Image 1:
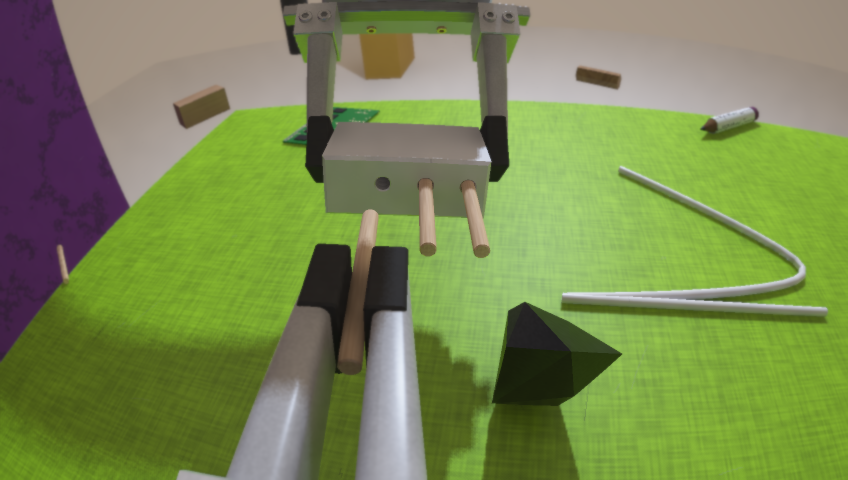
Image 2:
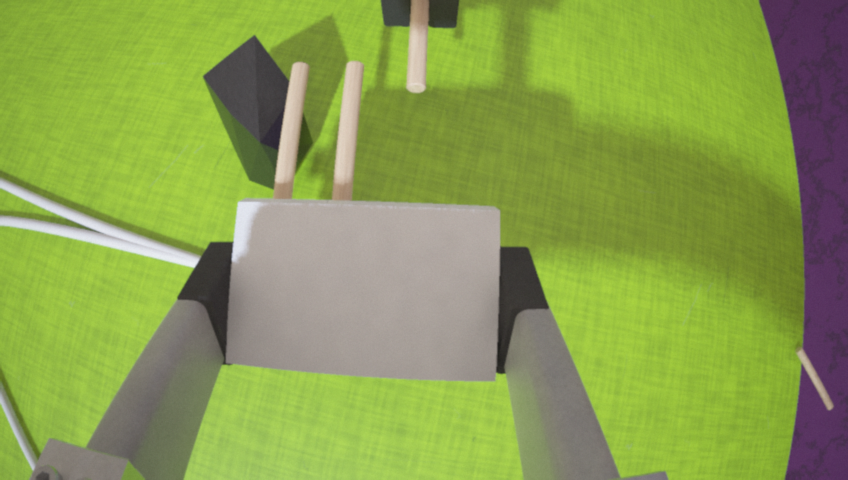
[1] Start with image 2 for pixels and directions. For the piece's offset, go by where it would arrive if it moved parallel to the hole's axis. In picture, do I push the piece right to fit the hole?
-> No
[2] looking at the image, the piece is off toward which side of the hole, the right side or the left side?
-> the right side
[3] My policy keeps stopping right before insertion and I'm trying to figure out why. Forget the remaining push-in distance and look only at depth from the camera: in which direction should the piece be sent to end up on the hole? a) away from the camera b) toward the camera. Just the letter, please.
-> a
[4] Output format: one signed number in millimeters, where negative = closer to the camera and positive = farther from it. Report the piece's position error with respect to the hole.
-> -4.6
